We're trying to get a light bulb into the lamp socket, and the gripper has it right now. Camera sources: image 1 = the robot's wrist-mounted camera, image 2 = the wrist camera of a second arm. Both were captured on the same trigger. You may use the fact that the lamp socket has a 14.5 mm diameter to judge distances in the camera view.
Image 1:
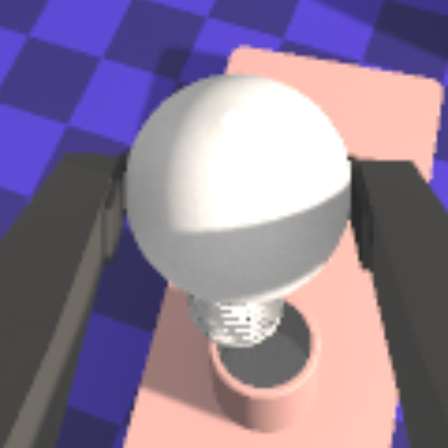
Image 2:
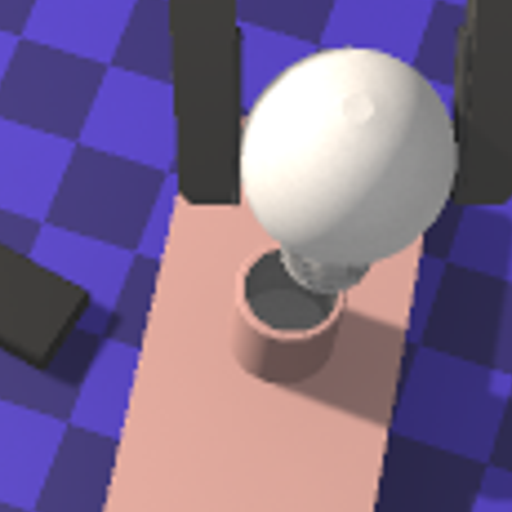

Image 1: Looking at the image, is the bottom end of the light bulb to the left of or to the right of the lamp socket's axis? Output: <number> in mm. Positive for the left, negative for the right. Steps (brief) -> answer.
Lower end at [235, 305], lamp socket at [264, 341]
Gap along the axis ≈ 12.9 mm
Pushed straight in, it lands at [238, 339]
Its miss has a component of 25.7 px to the left
Scale that way ≈ 6.58 px/mm
Offset = 25.7 / 6.58 = 3.9 mm
So: 3.9

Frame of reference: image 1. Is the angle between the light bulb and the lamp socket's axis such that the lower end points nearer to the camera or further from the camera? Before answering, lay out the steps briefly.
If it were straight, the light bulb would be seen about 23° from end-on
It's seen about 27° from end-on
Its top leans 27 - 23 = 4° further from the camera, so its lower end points nearer to the camera
So: nearer

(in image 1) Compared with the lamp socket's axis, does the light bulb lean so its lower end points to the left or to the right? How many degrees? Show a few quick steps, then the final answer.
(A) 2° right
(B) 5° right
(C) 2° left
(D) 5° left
Lower end at [235, 305]
30 mm back along its center line: [238, 192]
If it were straight, that would be at [229, 209]
The difference has a component of 9.3 px to the right
At about 7.93 px/mm, that's 9.3 / 7.93 = 1.2 mm
Its top leans asin(1.2 / 30) = 2° that way, so its lower end points to the left
So: C

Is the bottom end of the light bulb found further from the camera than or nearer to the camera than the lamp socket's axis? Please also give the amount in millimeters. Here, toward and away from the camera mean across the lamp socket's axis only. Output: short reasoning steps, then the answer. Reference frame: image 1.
Image 1: lower end at [235, 305], lamp socket at [264, 341]
Image 2: lower end at [326, 251], lamp socket at [291, 289]
Let g be the gap along the axis, d the offset away from image 1's camera, and s the offset to the right in image 1
s ≈ -3.9 mm
In image 1 it looks 5.0 mm out along the axis: 0.36 g + 0.93 d + 0.02 s = 5.0
In image 2 it looks 6.5 mm out along the axis: 0.46 g - 0.85 d - 0.24 s = 6.5
Solving: g = 12.9 mm, d = 0.5 mm
So: 0.5 mm further

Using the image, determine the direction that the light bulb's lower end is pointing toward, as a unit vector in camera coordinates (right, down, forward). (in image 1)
[0.00, 0.68, 0.74]

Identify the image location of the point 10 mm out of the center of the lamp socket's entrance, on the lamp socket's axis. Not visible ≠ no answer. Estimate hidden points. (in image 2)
[298, 259]

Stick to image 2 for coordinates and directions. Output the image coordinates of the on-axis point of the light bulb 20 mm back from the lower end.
[339, 193]

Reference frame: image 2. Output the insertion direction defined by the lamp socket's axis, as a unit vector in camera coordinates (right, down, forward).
[-0.01, 0.36, 0.93]

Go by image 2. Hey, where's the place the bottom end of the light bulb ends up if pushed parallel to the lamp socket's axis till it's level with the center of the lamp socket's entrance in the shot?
[316, 291]
